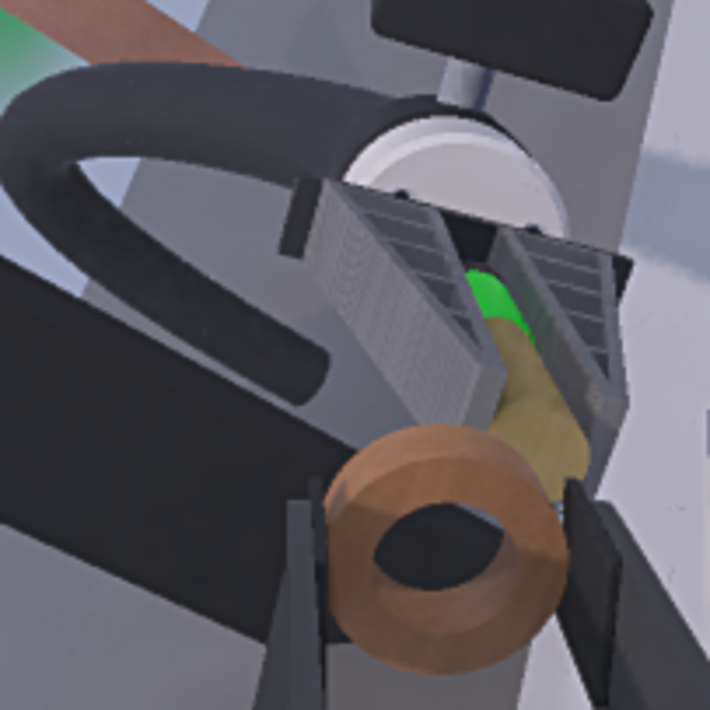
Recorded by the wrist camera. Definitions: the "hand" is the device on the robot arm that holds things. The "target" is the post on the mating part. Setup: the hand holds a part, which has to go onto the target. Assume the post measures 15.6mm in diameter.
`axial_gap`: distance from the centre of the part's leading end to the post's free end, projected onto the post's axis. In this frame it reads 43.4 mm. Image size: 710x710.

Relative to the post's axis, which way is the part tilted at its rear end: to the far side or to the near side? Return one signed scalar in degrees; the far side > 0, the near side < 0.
2
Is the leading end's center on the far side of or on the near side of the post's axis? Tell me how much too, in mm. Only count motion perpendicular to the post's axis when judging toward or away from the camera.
15.1 mm to the near side
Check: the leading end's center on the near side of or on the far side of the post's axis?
near side
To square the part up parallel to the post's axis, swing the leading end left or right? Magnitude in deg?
1 degree right
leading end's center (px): (434, 529)
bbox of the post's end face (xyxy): [487, 411, 589, 505]
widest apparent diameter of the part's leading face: 231 px
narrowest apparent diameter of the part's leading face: 205 px
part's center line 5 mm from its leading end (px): (439, 549)
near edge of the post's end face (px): (523, 414)
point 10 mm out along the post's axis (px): (550, 485)
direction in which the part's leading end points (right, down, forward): [0.00, -0.32, 0.95]
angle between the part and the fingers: 0 degrees
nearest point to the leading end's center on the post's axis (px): (599, 597)
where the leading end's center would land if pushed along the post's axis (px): (408, 404)
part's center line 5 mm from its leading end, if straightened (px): (438, 548)
